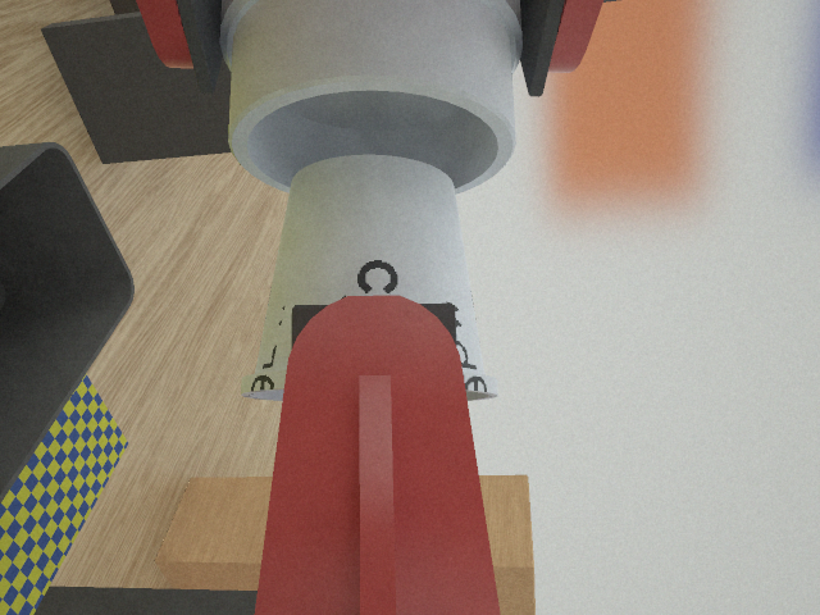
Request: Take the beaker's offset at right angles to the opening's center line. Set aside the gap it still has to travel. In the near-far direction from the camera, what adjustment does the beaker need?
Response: Move it nearer the camera.
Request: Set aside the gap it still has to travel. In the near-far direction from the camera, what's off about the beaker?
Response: It's too far from the camera.
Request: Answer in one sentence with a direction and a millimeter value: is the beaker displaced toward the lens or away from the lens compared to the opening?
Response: It is displaced 9.9 mm away from the lens.
